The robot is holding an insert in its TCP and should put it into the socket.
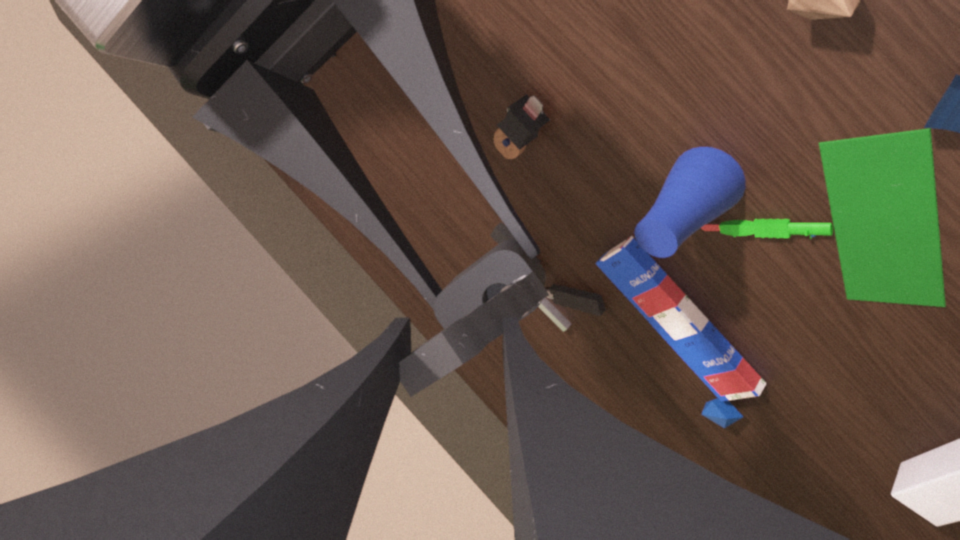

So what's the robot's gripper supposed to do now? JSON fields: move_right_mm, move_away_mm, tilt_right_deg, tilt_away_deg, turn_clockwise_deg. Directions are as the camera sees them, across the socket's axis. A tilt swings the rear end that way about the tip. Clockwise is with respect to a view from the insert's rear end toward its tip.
{"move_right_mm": -7.7, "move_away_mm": 7.1, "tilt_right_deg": 15, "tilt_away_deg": -8, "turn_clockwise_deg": 0}
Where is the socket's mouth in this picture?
[499, 300]
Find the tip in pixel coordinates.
[529, 290]
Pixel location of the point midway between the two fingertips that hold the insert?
[456, 334]
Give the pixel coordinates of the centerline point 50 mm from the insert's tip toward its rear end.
[449, 348]
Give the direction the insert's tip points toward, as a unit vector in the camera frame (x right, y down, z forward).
[0.44, -0.23, 0.87]
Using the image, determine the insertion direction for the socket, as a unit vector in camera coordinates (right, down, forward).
[0.16, -0.21, 0.97]
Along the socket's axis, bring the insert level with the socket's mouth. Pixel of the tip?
[529, 288]
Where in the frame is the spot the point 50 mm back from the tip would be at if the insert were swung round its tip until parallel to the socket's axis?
[513, 347]
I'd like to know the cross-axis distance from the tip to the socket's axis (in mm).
10.5 mm
